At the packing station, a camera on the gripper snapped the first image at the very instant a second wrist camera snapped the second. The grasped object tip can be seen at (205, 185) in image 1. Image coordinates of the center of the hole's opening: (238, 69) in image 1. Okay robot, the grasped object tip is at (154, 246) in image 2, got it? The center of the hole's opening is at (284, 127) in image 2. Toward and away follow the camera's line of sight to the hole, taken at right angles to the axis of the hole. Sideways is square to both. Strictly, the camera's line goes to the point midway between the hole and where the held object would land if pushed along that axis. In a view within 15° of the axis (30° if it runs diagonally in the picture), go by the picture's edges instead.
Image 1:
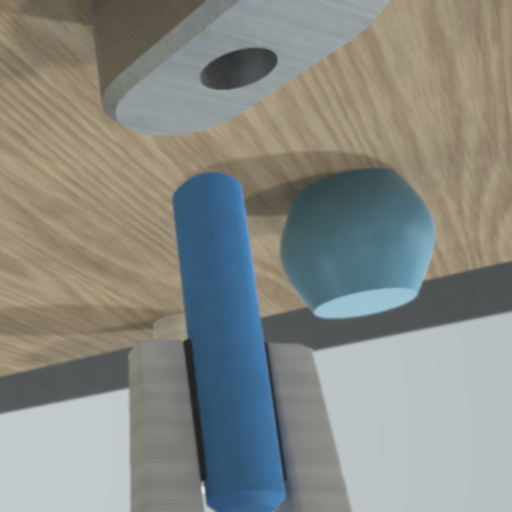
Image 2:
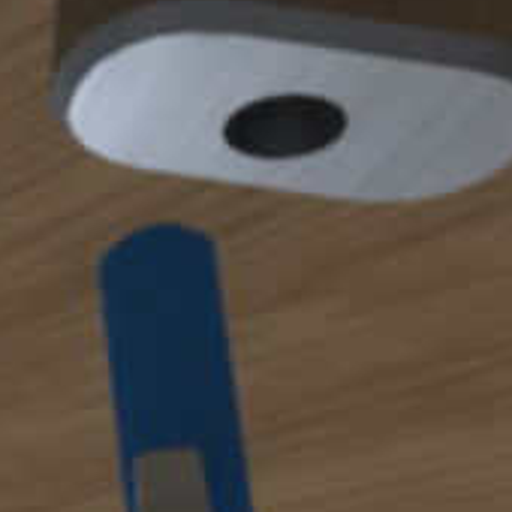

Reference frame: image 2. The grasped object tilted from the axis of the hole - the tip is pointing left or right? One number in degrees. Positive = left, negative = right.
9
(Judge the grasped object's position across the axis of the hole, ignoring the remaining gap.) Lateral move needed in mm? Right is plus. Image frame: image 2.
9.2 mm
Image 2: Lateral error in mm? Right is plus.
-9.2 mm
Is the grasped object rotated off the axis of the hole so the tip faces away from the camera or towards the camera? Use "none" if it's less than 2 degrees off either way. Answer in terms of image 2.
Away
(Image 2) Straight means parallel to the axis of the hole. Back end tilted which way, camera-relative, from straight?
Toward the camera.
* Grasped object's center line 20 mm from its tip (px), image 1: (222, 322)
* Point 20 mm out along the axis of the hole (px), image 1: (260, 221)
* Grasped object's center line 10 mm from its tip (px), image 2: (168, 358)
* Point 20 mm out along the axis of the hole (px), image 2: (272, 363)
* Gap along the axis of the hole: 1.09 cm
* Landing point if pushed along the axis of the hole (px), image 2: (162, 120)
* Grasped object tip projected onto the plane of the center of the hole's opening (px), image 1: (195, 108)
